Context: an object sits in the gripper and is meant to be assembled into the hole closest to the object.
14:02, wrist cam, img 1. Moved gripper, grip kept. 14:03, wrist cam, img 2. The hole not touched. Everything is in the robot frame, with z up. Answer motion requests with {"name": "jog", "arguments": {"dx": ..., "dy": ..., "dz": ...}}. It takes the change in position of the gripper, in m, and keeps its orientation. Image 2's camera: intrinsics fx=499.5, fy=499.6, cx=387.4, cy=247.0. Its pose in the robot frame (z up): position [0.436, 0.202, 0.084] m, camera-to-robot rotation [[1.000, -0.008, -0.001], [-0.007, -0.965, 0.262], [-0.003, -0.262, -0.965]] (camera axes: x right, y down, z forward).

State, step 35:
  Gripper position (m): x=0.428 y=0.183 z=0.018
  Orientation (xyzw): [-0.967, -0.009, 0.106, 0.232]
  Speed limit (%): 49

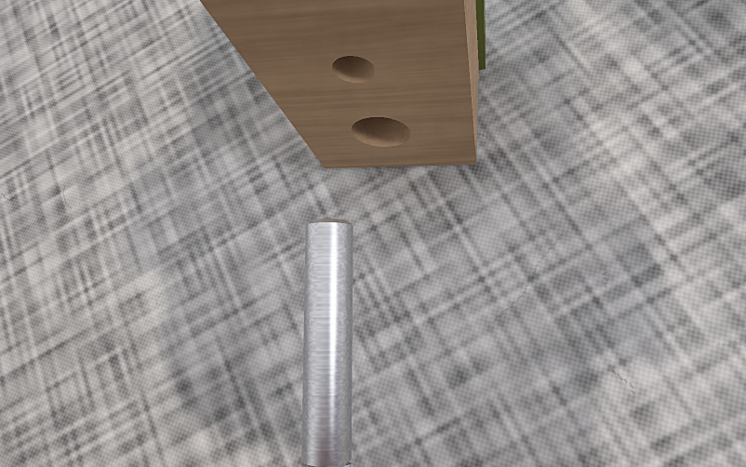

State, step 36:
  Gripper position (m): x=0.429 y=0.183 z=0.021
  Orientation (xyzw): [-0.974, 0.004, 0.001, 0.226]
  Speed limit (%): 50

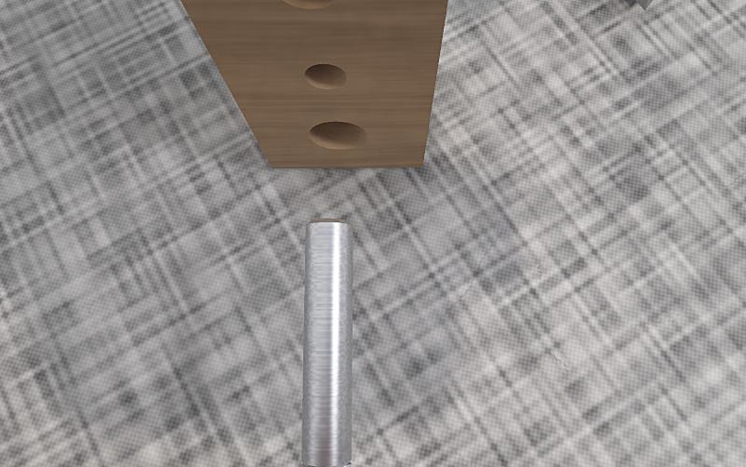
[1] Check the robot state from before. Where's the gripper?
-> x=0.429 y=0.183 z=0.021

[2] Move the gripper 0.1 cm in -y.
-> {"name": "jog", "arguments": {"dx": 0.000, "dy": -0.001, "dz": 0.000}}
